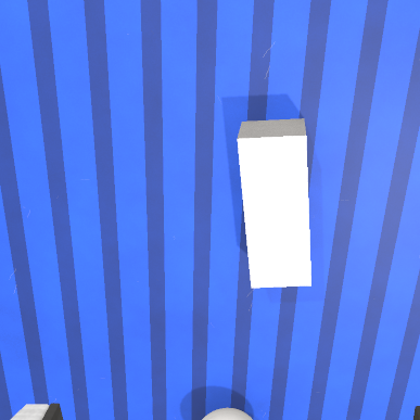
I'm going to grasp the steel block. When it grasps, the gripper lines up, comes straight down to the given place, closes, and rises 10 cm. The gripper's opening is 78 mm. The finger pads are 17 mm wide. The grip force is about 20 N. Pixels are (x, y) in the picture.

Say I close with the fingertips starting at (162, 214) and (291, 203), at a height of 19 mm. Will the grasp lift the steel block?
No
